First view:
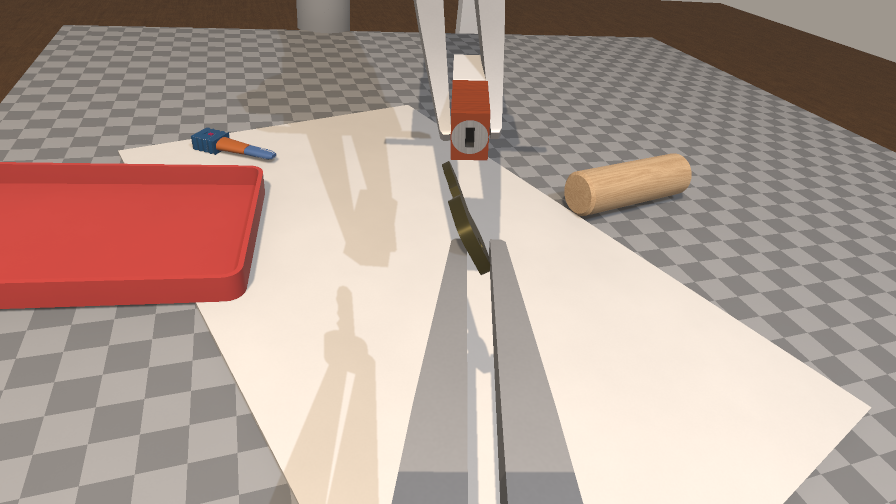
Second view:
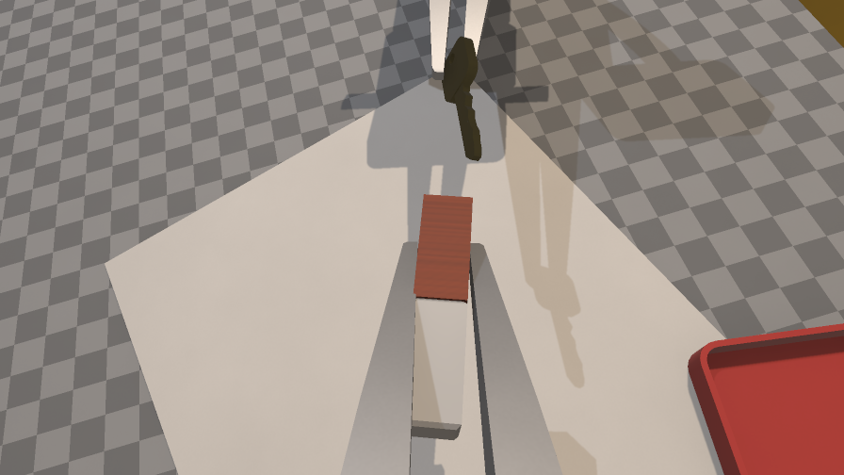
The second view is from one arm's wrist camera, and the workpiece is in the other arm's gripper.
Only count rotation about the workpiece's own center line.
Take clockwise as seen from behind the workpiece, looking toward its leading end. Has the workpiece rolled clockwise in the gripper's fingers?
no
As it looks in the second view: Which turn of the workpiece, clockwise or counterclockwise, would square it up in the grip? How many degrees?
24° counterclockwise
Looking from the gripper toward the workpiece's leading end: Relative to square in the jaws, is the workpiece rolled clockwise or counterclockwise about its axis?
counterclockwise
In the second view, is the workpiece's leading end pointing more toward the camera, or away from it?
toward
